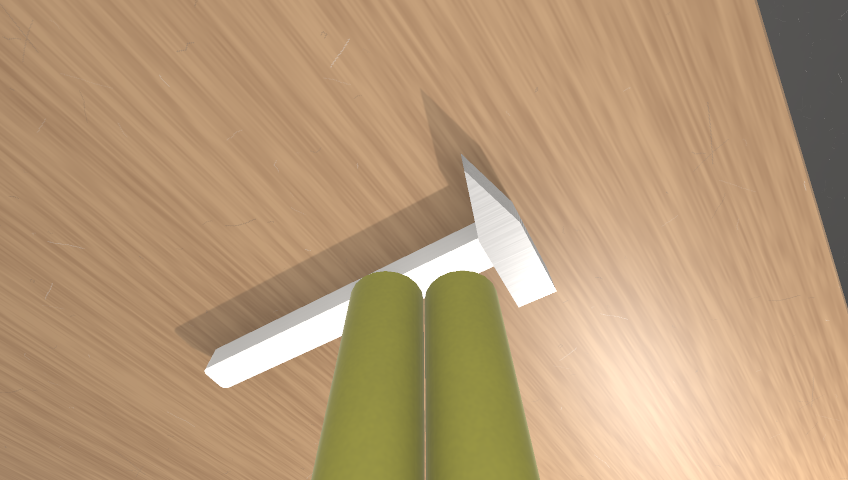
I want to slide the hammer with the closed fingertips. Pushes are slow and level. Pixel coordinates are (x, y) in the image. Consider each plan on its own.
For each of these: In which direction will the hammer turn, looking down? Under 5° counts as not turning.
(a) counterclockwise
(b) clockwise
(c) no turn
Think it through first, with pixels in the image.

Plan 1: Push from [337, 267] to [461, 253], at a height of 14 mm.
Center of mass: [483, 251]
Looking along the push, its line passes 2 mm left of the center of mass.
The fingertip meets that side 68° from head-on, so it slides along it, and the force ends up right of the center of mass.
That turns it counterclockwise.
Answer: a

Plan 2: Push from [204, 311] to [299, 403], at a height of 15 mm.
Center of mass: [483, 251]
Looking along the push, its line passes 175 mm right of the center of mass.
Pushing on the right turns it counterclockwise.
Answer: a

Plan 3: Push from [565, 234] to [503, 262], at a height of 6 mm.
Center of mass: [483, 251]
Looking along the push, its line passes 17 mm left of the center of mass.
Pushing on the left turns it clockwise.
Answer: b

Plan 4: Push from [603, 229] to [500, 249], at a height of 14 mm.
Center of mass: [483, 251]
The line of the push goes through the center of mass.
That leaves almost no lever to turn it.
Answer: c

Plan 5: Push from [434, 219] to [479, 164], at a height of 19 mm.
Center of mass: [483, 251]
Looking along the push, its line passes 39 mm left of the center of mass.
Pushing on the left turns it clockwise.
Answer: b

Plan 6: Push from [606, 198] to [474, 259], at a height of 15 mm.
Center of mass: [483, 251]
Looking along the push, its line passes 1 mm left of the center of mass.
That leaves almost no lever to turn it.
Answer: c
